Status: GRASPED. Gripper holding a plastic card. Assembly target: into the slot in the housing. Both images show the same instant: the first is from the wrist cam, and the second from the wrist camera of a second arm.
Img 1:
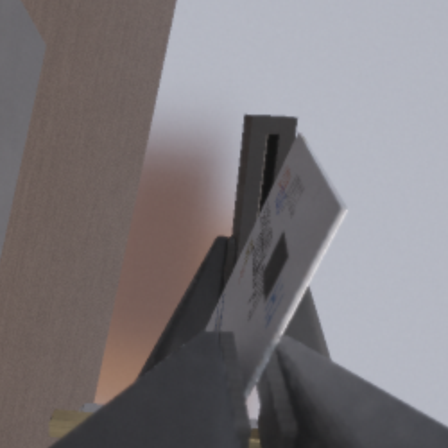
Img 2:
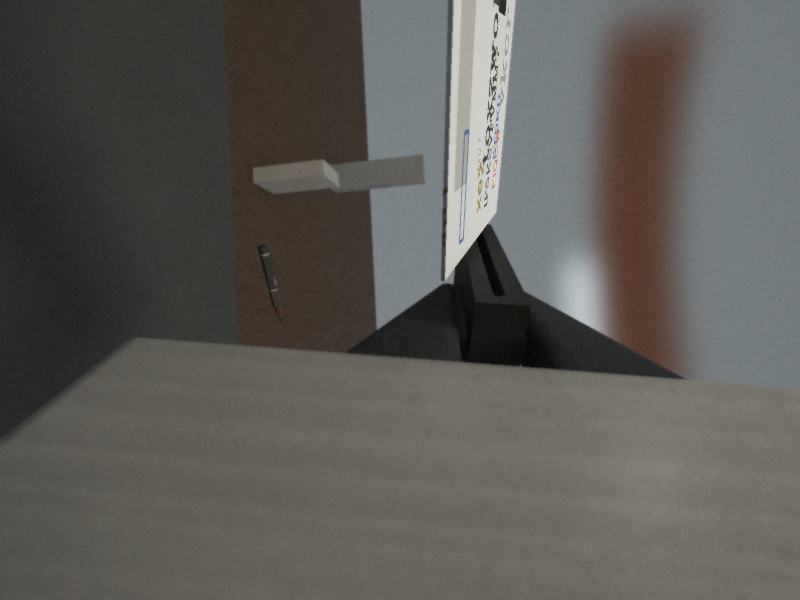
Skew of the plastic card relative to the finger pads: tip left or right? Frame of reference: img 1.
Right
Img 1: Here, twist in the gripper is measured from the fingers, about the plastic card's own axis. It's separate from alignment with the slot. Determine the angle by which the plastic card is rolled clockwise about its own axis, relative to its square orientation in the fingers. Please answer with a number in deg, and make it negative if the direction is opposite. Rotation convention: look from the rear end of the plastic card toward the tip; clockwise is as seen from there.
18
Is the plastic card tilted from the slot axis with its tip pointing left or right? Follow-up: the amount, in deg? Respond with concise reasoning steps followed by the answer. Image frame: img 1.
Tip at (249, 240)
50 mm back along its center line: (248, 307)
If it were straight, that would be at (265, 289)
The difference has a component of 16.1 px left
At about 5.72 px/mm, that's 16.1 / 5.72 = 2.8 mm
Its rear end leans asin(2.8 / 50) = 3° that way, so its tip points right
Final answer: Right, 3 deg
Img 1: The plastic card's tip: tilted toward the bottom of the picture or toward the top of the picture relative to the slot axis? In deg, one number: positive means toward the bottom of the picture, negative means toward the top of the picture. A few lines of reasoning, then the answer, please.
Tip at (249, 240)
50 mm back along its center line: (248, 307)
If it were straight, that would be at (265, 289)
The difference has a component of 18.3 px toward the bottom of the picture
At about 5.44 px/mm, that's 18.3 / 5.44 = 3.4 mm
Its rear end leans asin(3.4 / 50) = 4° that way, so its tip points toward the top of the picture
Final answer: -4
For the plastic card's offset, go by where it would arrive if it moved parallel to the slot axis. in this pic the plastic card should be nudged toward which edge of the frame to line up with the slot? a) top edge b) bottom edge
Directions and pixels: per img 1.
b
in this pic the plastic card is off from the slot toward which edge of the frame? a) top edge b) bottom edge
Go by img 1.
a
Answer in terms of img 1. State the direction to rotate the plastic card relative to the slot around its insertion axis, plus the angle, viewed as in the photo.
counterclockwise, 18°
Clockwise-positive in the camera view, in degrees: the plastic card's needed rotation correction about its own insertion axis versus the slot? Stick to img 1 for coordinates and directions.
-18°
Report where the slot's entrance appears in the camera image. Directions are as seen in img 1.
(259, 251)
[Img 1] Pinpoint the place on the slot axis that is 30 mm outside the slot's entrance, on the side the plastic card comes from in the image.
(269, 279)
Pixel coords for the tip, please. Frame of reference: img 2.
(474, 239)
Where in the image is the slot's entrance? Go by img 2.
(485, 252)
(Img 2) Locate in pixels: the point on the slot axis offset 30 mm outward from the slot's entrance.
(501, 127)
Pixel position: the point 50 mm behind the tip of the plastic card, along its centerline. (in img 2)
(489, 9)
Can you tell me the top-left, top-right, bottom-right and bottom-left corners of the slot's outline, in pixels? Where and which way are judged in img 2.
(472, 226), (479, 226), (506, 295), (494, 294)
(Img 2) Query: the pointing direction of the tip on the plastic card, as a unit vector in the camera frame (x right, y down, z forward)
[0.03, 0.88, 0.48]
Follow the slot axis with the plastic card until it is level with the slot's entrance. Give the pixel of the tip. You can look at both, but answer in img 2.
(473, 248)
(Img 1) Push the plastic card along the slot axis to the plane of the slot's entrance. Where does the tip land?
(248, 238)
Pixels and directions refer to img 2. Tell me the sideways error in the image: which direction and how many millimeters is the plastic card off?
Left, 3.2 mm
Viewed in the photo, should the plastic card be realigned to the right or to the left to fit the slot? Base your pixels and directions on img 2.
Right
